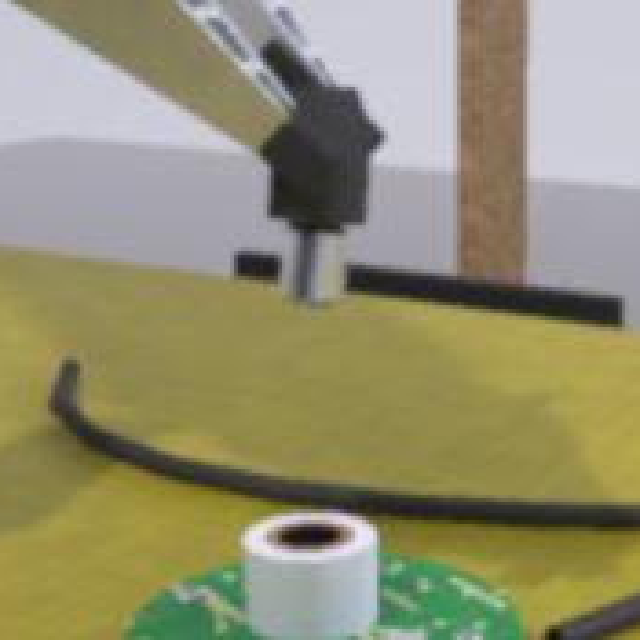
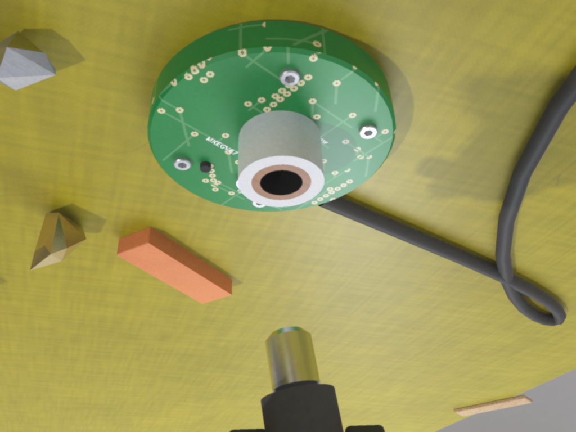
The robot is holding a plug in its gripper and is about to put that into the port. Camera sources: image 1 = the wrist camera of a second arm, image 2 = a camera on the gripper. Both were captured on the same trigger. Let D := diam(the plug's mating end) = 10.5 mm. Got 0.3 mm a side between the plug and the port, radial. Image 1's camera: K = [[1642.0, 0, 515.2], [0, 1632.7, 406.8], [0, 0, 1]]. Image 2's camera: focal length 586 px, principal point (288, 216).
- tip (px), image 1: (311, 305)
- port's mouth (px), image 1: (310, 536)
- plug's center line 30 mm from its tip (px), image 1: (323, 122)
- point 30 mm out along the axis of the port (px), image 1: (304, 368)
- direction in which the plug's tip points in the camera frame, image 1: [-0.09, 0.98, 0.17]
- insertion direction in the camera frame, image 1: [-0.01, 0.96, 0.28]
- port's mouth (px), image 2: (281, 182)
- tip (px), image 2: (287, 332)
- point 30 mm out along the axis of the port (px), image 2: (285, 286)
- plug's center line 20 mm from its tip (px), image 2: (302, 423)
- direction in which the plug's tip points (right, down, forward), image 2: [-0.17, -0.86, 0.49]
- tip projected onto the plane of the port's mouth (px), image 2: (281, 185)
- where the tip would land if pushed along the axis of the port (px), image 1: (317, 536)
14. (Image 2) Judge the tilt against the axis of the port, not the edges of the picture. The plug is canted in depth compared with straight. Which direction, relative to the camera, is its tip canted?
Toward the camera
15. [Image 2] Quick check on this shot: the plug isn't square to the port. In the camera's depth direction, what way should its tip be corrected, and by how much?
Away from the camera, 3°
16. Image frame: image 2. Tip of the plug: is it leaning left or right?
Left.
